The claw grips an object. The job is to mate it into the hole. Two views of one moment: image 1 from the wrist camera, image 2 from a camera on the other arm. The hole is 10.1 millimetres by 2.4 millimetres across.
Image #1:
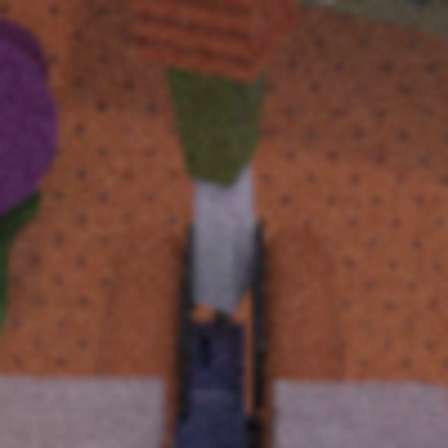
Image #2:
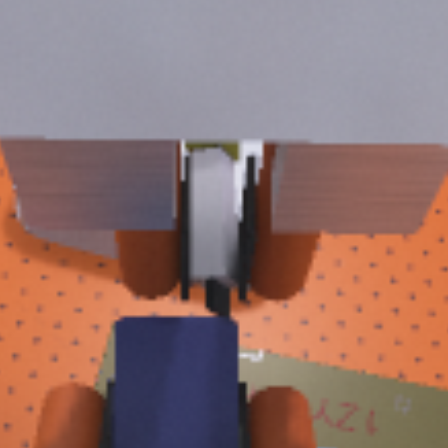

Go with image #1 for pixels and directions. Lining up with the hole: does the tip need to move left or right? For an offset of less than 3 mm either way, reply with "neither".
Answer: Left
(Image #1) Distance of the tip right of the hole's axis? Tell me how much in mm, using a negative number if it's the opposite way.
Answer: 4.0
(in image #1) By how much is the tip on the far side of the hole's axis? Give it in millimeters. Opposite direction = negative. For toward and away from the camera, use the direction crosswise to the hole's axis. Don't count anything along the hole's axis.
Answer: 4.1
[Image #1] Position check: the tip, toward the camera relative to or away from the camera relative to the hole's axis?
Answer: Away
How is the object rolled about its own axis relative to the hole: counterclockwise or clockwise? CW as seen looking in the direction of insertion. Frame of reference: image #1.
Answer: Clockwise
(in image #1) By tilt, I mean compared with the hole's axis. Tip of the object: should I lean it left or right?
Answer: Left.
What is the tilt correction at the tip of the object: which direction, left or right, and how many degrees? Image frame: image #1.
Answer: Left, 2.1°
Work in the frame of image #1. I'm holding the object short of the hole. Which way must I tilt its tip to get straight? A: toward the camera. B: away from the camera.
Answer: A
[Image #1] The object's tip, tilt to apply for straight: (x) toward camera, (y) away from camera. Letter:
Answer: x
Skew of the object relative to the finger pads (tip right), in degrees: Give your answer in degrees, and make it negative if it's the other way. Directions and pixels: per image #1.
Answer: 2.0
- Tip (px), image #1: (227, 312)
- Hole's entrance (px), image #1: (203, 351)
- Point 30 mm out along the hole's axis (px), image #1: (203, 203)
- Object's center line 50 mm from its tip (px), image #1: (219, 56)
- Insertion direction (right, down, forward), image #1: [-0.04, 0.81, 0.58]
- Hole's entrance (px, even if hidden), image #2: (196, 332)
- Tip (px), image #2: (217, 312)
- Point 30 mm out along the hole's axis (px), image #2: (197, 181)
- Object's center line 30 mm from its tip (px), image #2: (212, 161)
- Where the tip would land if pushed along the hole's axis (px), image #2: (217, 338)
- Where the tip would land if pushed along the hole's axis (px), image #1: (227, 336)
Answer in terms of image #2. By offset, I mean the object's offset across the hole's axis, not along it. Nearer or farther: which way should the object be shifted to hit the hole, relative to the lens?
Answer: Nearer
